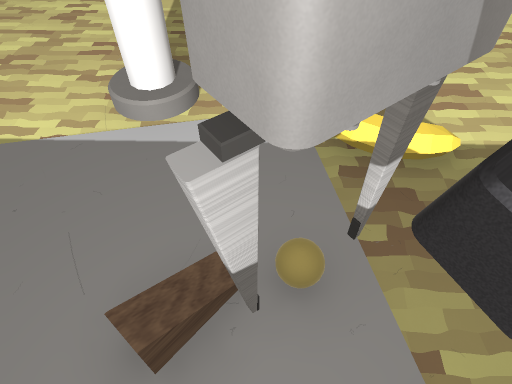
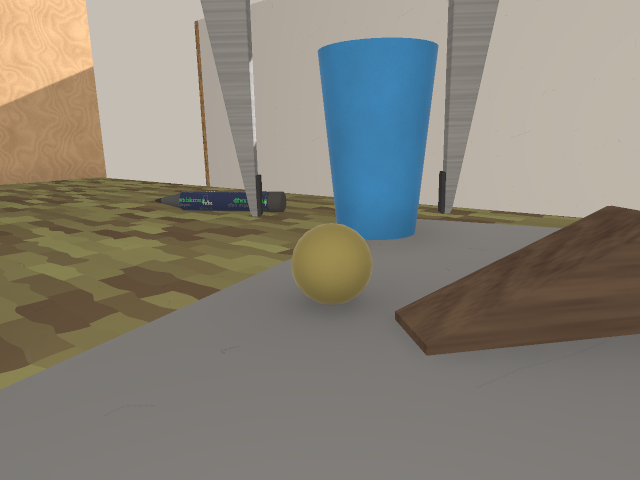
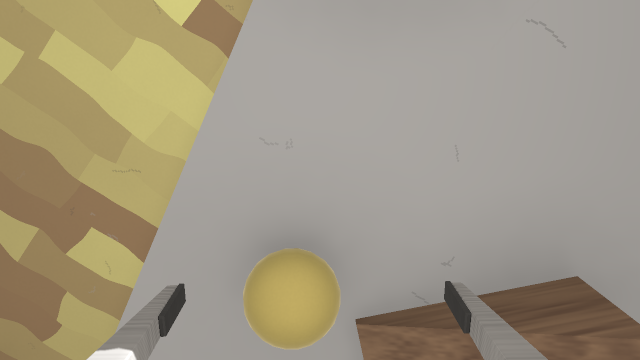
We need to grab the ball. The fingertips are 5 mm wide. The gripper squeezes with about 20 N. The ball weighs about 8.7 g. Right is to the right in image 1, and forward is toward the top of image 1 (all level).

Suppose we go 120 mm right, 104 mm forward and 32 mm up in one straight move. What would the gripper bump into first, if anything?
Nothing
